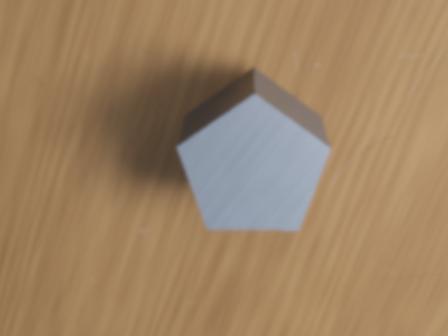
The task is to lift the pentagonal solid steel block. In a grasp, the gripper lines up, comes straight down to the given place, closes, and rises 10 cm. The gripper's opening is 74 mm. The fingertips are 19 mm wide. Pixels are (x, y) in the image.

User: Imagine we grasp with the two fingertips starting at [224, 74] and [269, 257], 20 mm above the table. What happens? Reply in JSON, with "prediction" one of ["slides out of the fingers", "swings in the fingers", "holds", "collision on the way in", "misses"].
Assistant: {"prediction": "holds"}
